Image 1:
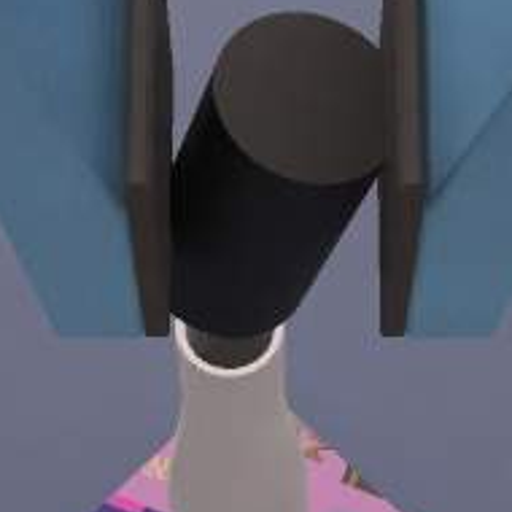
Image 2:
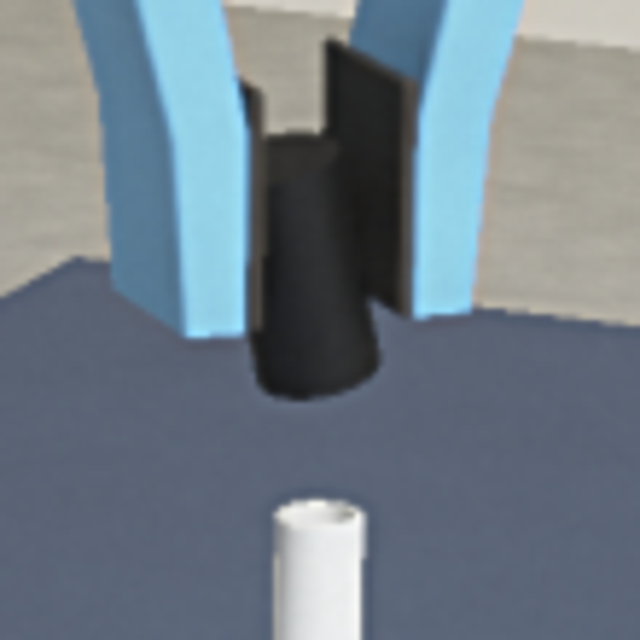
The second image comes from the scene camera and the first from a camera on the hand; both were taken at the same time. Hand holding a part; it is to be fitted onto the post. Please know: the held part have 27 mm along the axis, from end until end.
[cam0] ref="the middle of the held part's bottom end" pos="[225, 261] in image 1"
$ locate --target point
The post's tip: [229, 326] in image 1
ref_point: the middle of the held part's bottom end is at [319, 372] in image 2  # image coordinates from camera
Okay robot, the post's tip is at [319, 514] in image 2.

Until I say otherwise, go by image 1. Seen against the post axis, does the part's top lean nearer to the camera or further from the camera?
Further
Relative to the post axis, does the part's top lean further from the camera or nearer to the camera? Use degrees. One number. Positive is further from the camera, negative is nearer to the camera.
3
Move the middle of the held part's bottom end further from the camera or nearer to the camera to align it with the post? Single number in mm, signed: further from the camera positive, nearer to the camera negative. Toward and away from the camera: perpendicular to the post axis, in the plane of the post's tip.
0.7
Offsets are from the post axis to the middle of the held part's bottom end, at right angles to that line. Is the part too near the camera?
Yes
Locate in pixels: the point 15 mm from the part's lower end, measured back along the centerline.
[268, 176]
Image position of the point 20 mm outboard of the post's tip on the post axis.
[224, 239]
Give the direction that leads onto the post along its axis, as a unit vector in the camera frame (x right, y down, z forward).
[0.00, 0.35, 0.94]
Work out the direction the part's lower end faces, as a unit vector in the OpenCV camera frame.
[-0.25, 0.40, 0.88]
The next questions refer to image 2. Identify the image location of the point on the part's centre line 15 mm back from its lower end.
[295, 256]
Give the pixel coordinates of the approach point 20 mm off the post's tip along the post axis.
[322, 348]
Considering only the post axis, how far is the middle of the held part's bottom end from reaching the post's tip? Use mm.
17.0 mm
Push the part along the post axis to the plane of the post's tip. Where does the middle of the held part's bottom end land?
[317, 512]
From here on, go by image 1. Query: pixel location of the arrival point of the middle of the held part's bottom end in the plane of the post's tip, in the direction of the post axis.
[229, 333]
